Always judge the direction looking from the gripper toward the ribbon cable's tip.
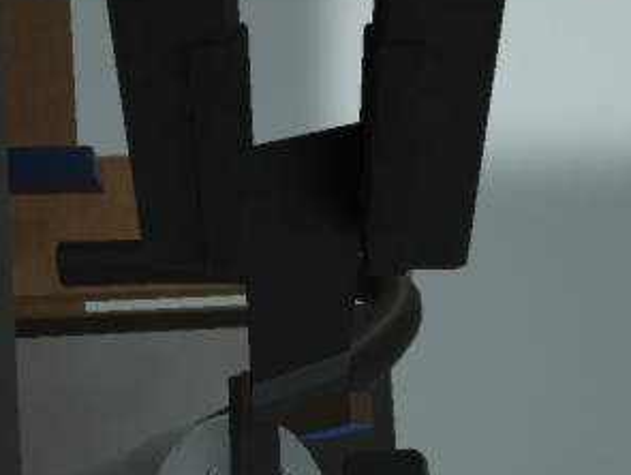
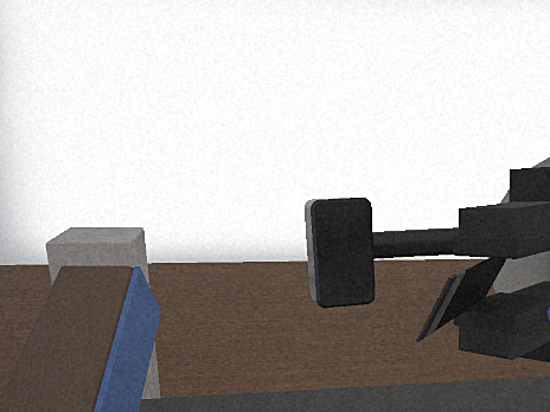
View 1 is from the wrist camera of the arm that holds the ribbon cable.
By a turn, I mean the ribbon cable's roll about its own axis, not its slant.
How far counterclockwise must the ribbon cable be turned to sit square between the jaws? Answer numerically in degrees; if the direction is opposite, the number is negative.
-29
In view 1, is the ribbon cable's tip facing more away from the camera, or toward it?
Away
